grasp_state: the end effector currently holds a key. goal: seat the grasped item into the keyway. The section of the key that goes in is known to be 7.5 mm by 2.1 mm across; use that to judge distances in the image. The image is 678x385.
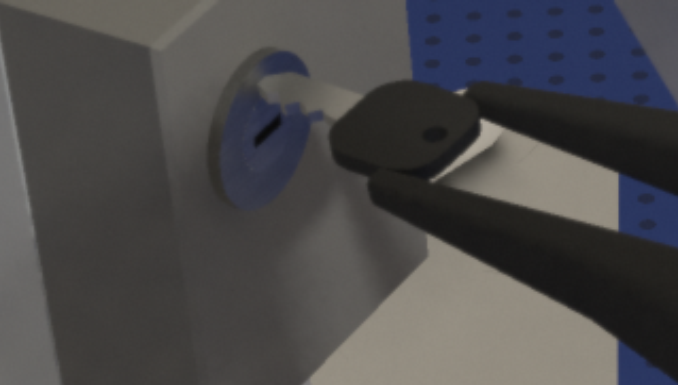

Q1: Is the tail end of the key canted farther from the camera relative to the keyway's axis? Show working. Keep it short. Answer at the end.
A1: Tip at (263, 85)
30 mm back along its center line: (412, 134)
If it were straight, that would be at (423, 133)
The difference has a component of 9.4 px closer to the camera
At about 3.09 px/mm, that's 9.4 / 3.09 = 3.0 mm
Its tail end leans asin(3.0 / 30) = 6° that way, so its tip points farther from the camera
Final answer: No
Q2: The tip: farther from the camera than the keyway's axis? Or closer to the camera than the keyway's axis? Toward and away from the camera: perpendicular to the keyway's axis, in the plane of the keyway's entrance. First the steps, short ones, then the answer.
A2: Tip at (263, 85), keyway at (267, 131)
Gap along the axis ≈ 0.3 mm
Pushed straight in, it lands at (261, 84)
Its miss has a component of 18.9 px closer to the camera
Scale that way ≈ 3.23 px/mm
Offset = 18.9 / 3.23 = 5.9 mm
Final answer: Closer
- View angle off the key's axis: 53 degrees
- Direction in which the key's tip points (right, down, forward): [-0.76, -0.32, 0.56]
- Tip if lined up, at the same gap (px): (269, 131)
